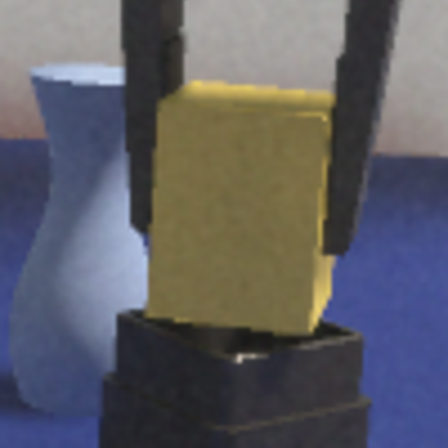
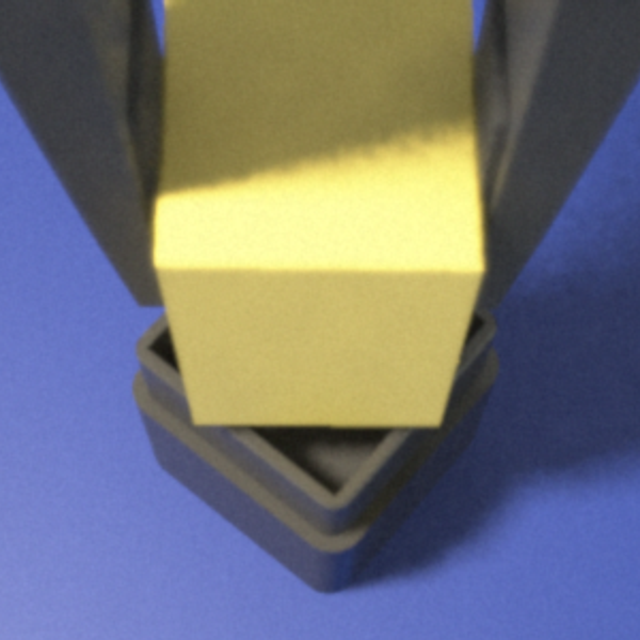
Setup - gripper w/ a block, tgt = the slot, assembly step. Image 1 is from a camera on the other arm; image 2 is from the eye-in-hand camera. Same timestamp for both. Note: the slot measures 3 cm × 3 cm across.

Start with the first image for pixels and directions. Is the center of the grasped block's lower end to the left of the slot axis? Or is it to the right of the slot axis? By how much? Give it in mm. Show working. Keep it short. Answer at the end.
Leading end at (241,308), slot at (240,323)
Gap along the axis ≈ 3.1 mm
Pushed straight in, it lands at (239,325)
Its miss has a component of 0.1 px left
Scale that way ≈ 5.52 px/mm
Offset = 0.1 / 5.52 = 0.0 mm
Final answer: 0.0 mm
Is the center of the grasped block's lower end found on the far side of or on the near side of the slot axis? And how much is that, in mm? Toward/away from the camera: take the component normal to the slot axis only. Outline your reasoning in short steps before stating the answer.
The first image: leading end at (241,308), slot at (240,323)
The second image: leading end at (317,314), slot at (318,334)
Let g be the gap along the axis, d the offset away from the first image's camera, and s the offset to the right in the first image
s ≈ 0.0 mm
In the first image it looks 2.7 mm out along the axis: 0.97 g + 0.26 d = 2.7
In the second image it looks 2.4 mm out along the axis: 0.43 g - 0.89 d - 0.15 s = 2.4
Solving: g = 3.1 mm, d = -1.2 mm
Final answer: near side, 1.2 mm
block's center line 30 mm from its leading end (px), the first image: (252,144)
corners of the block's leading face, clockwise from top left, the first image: (180,282), (327,298), (308,336), (148,318)
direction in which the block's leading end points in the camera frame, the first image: [-0.06, 0.99, 0.13]
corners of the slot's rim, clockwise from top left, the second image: (302,183), (486,321), (334,497), (146,348)
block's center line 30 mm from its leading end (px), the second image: (319,174)
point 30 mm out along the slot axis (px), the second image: (320,202)
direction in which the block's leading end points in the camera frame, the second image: [-0.04, 0.24, 0.97]
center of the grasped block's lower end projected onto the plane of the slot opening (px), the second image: (316,326)
